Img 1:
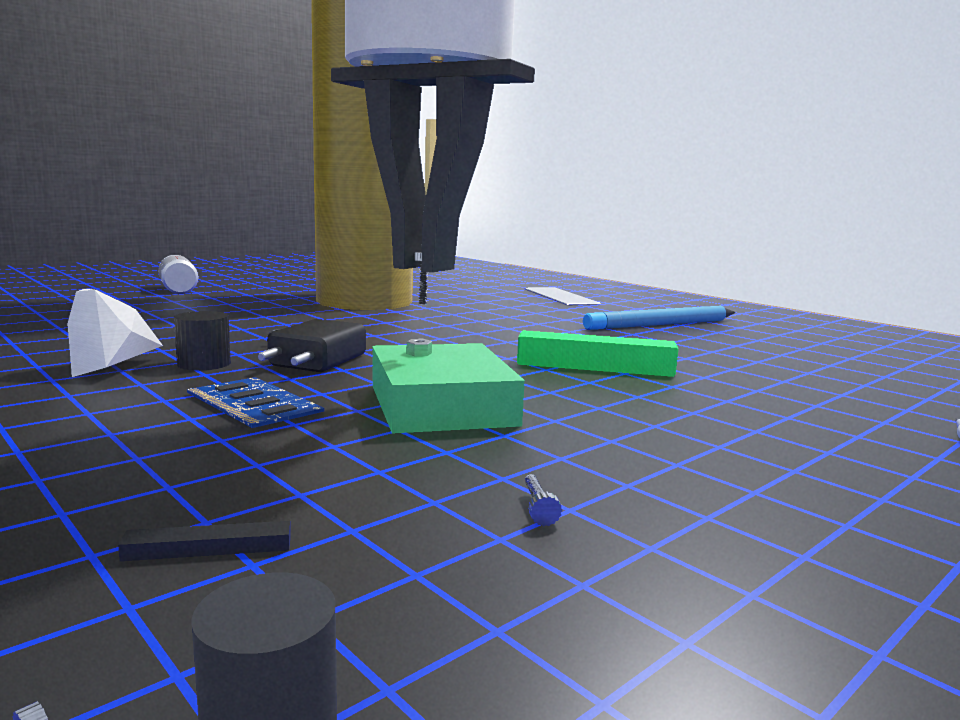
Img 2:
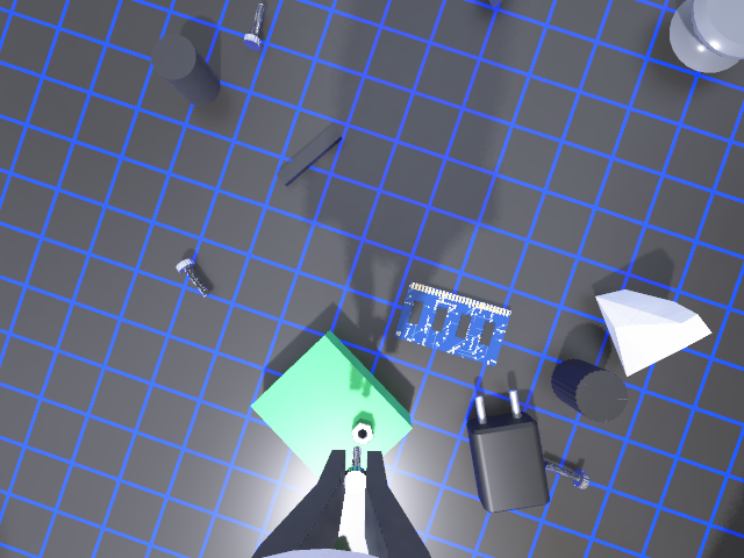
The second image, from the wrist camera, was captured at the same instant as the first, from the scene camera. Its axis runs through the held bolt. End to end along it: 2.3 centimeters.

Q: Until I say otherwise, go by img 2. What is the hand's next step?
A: Tilt the held bolt's rear end 2 deg to the left and 4 deg nearer to the camera, pivoting on its leading end. Move the held bolt 0.2 cm to the right. Then guide it straight in.
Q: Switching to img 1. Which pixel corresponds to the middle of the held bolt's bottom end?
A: (422, 304)
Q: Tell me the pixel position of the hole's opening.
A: (419, 341)
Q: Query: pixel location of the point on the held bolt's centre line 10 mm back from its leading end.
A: (423, 282)
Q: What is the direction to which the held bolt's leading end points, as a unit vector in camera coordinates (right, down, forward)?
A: [-0.05, 0.98, 0.17]
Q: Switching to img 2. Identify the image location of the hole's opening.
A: (362, 434)
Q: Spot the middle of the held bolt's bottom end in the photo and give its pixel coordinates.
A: (357, 449)
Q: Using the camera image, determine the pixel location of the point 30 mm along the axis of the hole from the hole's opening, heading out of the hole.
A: (359, 465)
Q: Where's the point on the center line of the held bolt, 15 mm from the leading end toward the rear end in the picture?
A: (356, 469)
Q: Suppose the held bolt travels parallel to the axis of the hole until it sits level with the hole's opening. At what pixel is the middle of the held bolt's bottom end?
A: (359, 433)
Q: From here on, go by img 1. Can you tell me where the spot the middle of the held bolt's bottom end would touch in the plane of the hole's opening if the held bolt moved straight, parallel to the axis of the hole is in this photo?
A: (421, 341)
